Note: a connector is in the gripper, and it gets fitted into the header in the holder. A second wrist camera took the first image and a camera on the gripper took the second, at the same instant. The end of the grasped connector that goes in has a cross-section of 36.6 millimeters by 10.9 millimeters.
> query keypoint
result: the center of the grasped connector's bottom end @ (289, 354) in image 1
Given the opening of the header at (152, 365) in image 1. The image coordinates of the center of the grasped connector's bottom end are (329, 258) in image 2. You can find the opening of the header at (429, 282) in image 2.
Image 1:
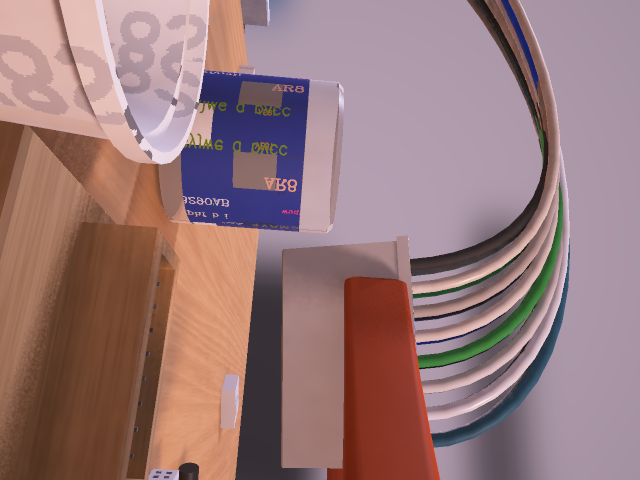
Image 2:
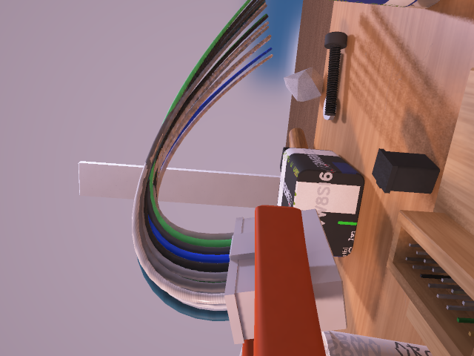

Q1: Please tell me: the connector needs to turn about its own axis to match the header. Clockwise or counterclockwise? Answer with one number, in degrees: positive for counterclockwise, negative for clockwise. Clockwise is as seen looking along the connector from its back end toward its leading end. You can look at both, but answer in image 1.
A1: -1
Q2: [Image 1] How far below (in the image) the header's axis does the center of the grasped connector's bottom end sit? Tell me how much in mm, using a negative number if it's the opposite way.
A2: -3.3
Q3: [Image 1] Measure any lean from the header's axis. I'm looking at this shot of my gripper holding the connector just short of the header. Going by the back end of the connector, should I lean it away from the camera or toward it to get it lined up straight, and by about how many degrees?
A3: Away from the camera, 14°
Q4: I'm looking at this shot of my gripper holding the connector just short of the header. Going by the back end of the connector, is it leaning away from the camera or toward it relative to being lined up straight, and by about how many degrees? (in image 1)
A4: Toward the camera, 14°
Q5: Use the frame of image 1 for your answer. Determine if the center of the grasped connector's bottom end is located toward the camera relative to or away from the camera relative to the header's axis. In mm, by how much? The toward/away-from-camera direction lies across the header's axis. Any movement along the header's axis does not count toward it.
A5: 2.9 mm away
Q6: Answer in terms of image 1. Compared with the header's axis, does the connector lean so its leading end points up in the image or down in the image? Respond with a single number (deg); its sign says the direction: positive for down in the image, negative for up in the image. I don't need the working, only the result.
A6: 5
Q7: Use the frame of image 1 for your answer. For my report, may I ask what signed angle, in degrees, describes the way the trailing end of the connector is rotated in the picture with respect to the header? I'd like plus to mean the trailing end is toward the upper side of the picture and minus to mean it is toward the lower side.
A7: +5°
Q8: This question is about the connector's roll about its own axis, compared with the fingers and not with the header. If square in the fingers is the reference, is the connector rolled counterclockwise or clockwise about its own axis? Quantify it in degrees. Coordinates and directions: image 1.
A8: 28° counterclockwise
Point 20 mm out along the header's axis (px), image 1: (269, 372)
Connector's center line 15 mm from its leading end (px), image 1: (372, 351)
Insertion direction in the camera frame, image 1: [-1.00, -0.07, -0.04]
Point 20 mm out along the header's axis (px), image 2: (344, 277)
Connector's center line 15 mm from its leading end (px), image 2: (266, 266)
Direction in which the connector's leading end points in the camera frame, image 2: [0.98, -0.15, -0.10]
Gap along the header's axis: 23.1 mm
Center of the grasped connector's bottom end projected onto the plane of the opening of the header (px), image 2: (424, 264)
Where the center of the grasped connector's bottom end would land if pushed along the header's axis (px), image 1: (159, 346)
